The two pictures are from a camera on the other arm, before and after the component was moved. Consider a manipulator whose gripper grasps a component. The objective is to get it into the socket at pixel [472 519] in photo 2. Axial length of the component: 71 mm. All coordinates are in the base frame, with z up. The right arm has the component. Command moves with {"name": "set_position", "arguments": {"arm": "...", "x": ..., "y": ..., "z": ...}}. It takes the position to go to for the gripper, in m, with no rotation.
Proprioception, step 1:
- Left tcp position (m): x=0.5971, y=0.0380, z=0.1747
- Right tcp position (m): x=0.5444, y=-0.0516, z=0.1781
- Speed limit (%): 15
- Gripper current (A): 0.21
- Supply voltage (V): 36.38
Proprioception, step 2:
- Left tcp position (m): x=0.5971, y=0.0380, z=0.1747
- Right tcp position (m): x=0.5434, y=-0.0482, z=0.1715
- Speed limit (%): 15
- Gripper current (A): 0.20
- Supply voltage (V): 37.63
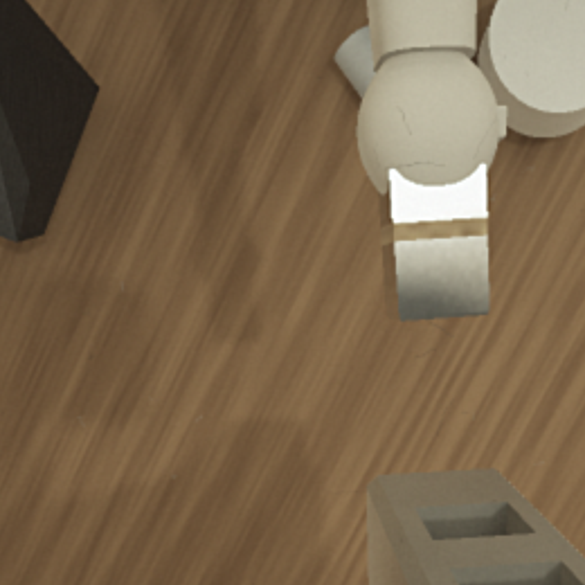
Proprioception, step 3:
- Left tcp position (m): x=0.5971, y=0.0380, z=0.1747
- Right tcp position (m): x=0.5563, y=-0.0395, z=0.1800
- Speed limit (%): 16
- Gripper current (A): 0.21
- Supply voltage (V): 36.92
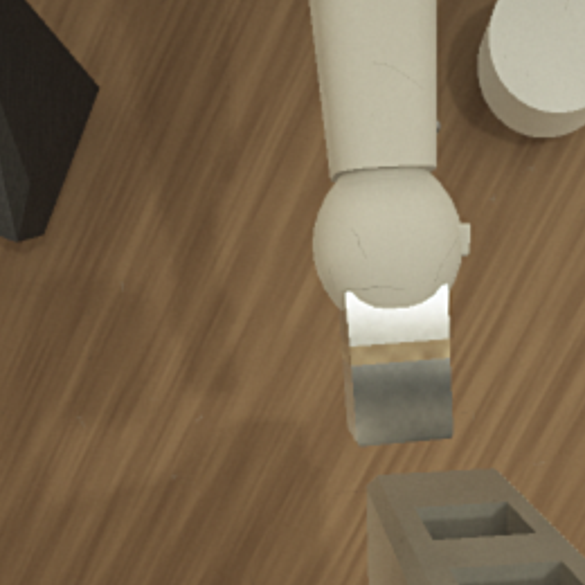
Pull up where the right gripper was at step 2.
x=0.5434, y=-0.0482, z=0.1715
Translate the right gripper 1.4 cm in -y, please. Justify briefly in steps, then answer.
Now at x=0.5563, y=-0.0395, z=0.1800
Move by x=0.0000, y=-0.0140, z=0.0000
x: 0.5563 + 0.0000 = 0.5563
y: -0.0395 - 0.0140 = -0.0535
z: 0.1800 + 0.0000 = 0.1800
Answer: {"name": "set_position", "arguments": {"arm": "right", "x": 0.5563, "y": -0.0535, "z": 0.1800}}
